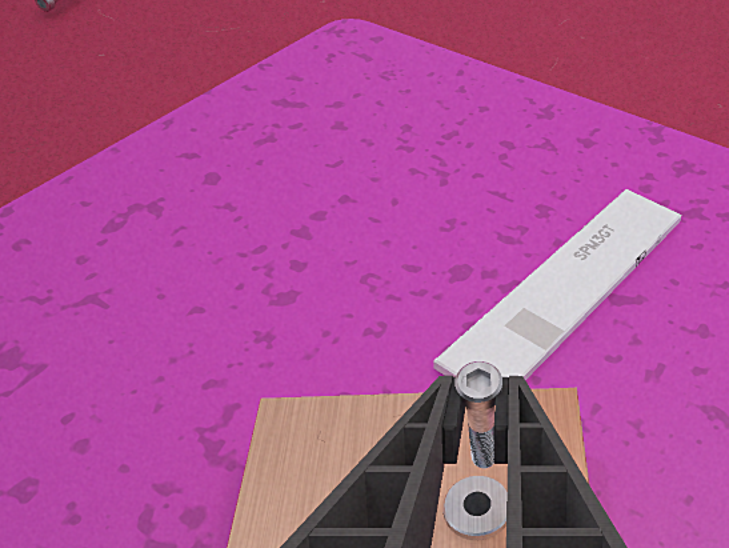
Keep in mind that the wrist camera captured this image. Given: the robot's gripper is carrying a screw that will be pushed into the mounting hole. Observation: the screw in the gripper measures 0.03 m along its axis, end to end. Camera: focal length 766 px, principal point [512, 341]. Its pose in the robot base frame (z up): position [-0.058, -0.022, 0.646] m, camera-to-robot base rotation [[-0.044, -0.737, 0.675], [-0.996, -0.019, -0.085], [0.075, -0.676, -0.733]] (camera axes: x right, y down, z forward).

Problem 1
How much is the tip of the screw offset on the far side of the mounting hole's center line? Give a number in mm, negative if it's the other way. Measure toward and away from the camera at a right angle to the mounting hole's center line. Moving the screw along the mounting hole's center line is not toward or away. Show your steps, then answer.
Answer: Tip at [484, 457], mounting hole at [477, 503]
Gap along the axis ≈ 12.6 mm
Pushed straight in, it lands at [485, 491]
Its miss has a component of 11.4 px away from the camera
Scale that way ≈ 4.24 px/mm
Offset = 11.4 / 4.24 = 2.7 mm
Answer: 2.7

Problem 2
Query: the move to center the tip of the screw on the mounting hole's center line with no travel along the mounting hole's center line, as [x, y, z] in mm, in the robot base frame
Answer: [-2.8, 1.8, -0.1]

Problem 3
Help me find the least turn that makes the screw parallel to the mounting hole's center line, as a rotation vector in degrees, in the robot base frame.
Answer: [0, 10, -1]

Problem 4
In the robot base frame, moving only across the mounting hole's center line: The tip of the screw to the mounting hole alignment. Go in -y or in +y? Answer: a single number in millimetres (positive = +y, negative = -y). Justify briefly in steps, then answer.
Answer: Move right ≈ -1.9 mm, along [0.03, -1.00, 0.07]
Move away from the camera ≈ -2.7 mm, along [1.00, 0.03, 0.00]
y: -1.9 × -1.0 + -2.7 × 0.03 = 1.8 mm
Answer: 1.8

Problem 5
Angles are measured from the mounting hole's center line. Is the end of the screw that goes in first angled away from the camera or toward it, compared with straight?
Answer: away

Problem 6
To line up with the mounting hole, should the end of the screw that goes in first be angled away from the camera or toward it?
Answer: toward
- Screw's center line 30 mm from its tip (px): [478, 381]
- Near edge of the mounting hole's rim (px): [477, 516]
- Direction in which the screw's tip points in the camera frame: [0.00, 0.54, 0.84]
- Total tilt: 10 degrees
